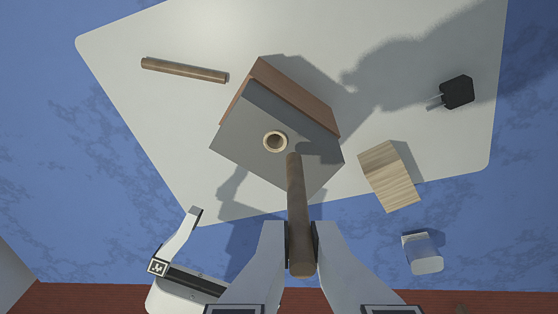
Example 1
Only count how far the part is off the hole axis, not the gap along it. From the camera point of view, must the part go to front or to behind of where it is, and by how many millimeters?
To front, 5.5 mm
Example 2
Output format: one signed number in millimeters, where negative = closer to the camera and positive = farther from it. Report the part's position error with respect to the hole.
5.5
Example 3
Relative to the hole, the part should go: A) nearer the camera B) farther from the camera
A
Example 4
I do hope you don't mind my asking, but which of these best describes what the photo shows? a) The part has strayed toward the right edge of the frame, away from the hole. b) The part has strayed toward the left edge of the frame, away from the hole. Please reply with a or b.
a
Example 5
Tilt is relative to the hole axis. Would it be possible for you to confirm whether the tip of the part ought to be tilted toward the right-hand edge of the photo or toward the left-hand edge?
It ought to be tilted toward the right-hand edge.
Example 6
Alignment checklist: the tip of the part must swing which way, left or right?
right
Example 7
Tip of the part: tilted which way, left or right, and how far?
2° to the left
